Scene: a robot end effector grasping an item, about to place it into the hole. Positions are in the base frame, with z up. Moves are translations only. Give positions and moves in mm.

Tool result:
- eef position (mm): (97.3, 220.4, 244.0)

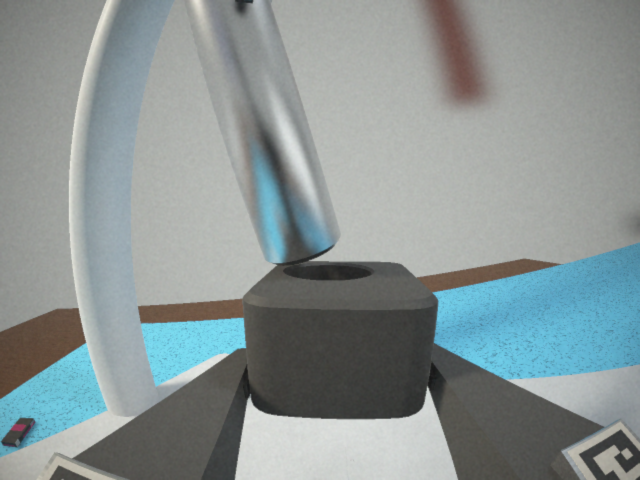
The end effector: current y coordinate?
220.4 mm
